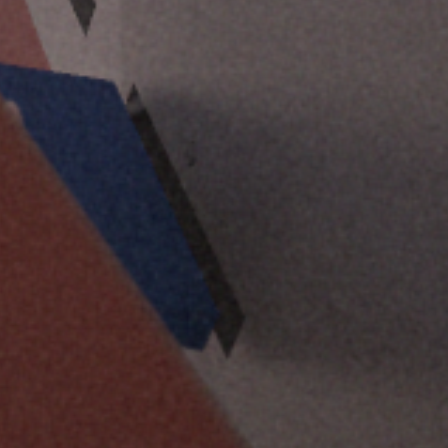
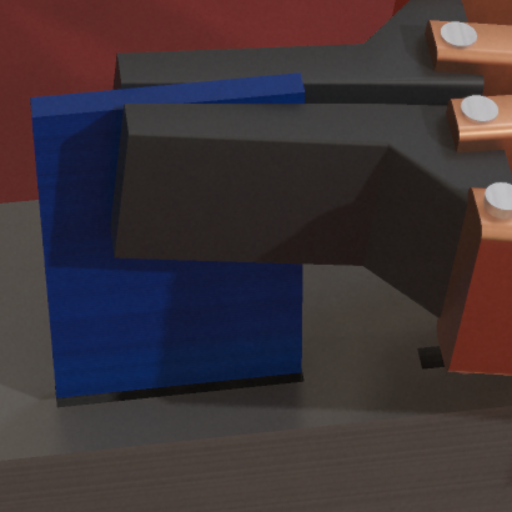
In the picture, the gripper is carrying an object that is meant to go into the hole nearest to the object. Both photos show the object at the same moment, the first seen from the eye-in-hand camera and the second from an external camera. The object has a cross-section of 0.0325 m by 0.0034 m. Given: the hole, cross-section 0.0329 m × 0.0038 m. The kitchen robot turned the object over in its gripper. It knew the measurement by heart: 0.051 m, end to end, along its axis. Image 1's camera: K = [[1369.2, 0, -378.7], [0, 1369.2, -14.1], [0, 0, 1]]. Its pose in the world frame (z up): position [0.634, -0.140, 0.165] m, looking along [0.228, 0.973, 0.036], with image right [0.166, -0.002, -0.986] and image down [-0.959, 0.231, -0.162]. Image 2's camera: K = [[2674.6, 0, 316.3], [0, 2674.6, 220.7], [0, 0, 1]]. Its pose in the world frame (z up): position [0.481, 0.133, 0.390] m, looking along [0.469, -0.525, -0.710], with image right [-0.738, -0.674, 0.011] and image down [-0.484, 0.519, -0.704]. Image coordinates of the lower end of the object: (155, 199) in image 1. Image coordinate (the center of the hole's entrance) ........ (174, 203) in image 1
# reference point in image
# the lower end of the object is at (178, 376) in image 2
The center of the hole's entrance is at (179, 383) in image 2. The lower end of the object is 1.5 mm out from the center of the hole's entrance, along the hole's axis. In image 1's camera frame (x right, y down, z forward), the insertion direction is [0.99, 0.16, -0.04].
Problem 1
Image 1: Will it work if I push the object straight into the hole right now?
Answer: Yes. It's lined up and straight, so guide it straight in.
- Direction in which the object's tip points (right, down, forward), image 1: [0.99, 0.16, -0.04]
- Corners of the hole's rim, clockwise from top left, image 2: (54, 385), (300, 360), (304, 381), (57, 407)
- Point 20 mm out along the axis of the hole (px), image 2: (175, 280)
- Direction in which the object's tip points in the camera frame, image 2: [-0.01, 0.70, 0.71]
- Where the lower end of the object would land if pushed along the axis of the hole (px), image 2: (178, 383)
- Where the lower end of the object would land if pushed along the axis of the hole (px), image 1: (173, 202)
